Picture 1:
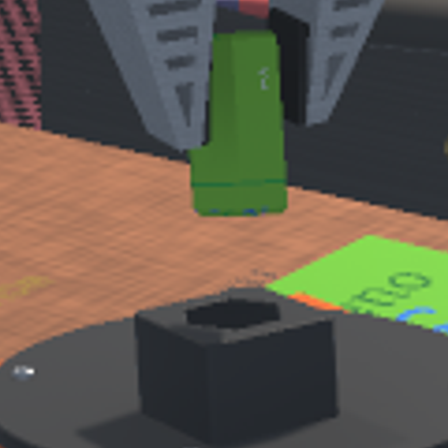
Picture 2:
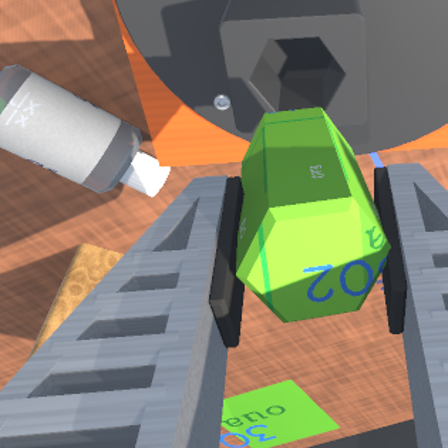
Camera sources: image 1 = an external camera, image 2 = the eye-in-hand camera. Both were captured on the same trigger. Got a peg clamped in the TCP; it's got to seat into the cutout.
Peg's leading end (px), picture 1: (240, 214)
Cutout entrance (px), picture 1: (232, 313)
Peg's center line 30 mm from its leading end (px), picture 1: (230, 58)
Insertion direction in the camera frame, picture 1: [0.09, 0.98, 0.17]
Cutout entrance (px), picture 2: (297, 77)
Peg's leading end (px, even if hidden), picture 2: (296, 151)
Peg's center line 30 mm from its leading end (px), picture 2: (313, 244)
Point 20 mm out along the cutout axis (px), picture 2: (294, 127)
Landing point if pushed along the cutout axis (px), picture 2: (299, 96)
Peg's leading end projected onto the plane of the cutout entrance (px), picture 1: (246, 318)
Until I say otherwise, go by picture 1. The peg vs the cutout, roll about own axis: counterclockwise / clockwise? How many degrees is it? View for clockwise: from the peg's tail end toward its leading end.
0°
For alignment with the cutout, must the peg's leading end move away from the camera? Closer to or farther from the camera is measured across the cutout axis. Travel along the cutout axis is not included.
Yes
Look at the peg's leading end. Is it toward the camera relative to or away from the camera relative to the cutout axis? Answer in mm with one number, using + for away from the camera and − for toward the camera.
-4
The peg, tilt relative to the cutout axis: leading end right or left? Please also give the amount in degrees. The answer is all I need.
0°
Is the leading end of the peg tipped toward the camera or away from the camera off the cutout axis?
Toward
